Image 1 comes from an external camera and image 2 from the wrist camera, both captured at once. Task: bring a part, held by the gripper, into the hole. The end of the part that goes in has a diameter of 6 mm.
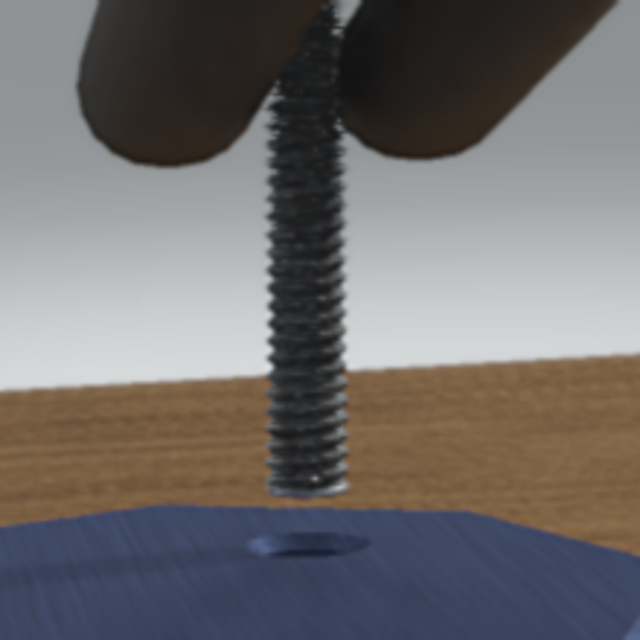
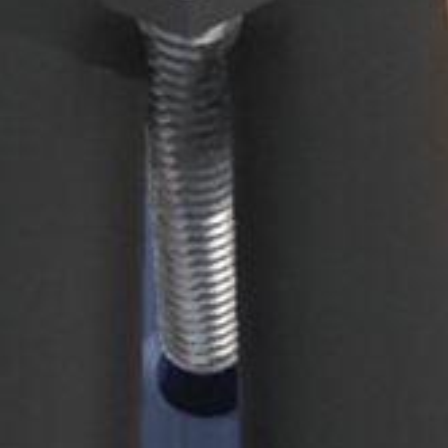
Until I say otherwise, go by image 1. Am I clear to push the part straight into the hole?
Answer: Yes. It's lined up and straight, so push it straight in.
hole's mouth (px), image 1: (306, 544)
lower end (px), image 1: (307, 491)
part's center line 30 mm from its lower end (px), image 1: (305, 60)
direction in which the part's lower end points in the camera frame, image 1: [0.06, 0.96, 0.29]
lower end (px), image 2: (204, 337)
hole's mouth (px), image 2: (206, 364)
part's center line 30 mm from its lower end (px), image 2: (190, 46)
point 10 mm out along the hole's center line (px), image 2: (202, 279)
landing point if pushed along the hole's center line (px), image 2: (205, 370)
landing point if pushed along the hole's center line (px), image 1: (307, 545)
